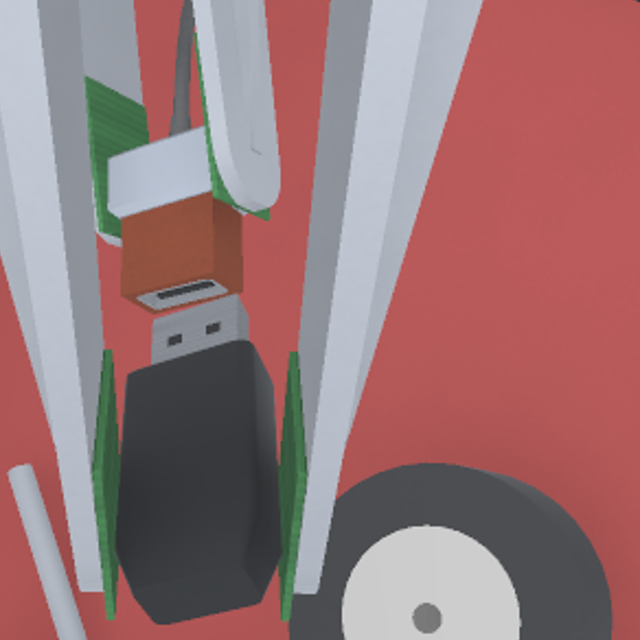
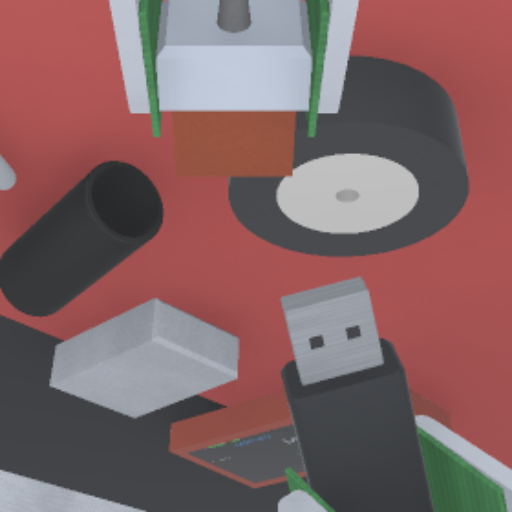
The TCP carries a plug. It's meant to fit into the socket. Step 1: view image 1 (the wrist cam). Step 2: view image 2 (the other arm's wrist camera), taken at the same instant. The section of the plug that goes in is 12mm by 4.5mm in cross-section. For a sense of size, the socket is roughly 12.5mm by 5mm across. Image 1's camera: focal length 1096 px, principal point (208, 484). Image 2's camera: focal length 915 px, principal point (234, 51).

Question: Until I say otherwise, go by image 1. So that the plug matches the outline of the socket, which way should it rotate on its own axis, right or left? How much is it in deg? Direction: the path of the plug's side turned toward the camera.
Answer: left, 9°

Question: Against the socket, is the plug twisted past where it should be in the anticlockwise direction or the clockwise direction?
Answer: clockwise

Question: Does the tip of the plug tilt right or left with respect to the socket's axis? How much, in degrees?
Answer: right, 1°

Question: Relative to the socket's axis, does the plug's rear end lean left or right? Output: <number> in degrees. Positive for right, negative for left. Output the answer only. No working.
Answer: -1

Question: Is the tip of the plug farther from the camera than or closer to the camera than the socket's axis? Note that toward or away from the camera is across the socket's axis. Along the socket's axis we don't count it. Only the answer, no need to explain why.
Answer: closer

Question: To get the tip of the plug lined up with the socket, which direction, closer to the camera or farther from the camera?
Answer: farther

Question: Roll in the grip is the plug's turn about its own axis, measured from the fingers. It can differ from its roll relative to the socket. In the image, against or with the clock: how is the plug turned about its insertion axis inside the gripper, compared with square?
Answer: against the clock

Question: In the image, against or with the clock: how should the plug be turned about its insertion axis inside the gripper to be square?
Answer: with the clock

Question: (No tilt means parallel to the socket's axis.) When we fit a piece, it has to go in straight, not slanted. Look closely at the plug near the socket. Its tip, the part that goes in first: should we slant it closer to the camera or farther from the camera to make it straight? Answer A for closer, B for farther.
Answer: A

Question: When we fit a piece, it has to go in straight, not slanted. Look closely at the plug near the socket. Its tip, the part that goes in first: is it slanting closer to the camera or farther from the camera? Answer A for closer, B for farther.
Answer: B

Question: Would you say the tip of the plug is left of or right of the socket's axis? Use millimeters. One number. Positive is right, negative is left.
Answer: 3

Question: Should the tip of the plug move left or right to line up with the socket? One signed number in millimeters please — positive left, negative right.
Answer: 3
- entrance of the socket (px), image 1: (182, 294)
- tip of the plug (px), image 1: (200, 317)
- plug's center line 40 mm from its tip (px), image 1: (198, 559)
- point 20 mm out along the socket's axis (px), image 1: (183, 420)
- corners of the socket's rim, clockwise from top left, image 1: (138, 297), (209, 279), (225, 291), (156, 308)
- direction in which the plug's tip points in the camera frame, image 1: [0.00, -0.76, 0.66]
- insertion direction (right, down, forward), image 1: [-0.01, -0.97, 0.23]
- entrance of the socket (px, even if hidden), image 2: (234, 153)
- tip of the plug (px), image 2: (323, 293)
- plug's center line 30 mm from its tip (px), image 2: (364, 471)
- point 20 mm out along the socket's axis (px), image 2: (234, 242)
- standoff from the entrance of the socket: 12 mm
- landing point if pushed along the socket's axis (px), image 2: (329, 239)
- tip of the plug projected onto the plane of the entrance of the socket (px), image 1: (199, 235)
